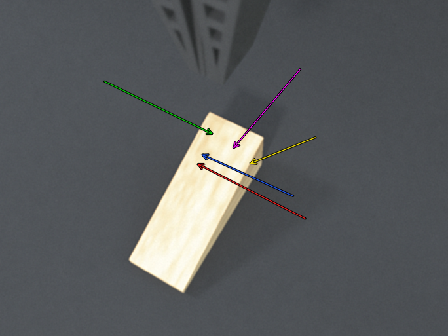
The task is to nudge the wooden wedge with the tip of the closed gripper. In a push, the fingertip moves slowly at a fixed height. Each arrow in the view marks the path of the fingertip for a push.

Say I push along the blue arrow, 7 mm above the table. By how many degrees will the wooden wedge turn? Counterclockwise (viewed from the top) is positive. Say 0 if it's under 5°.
39
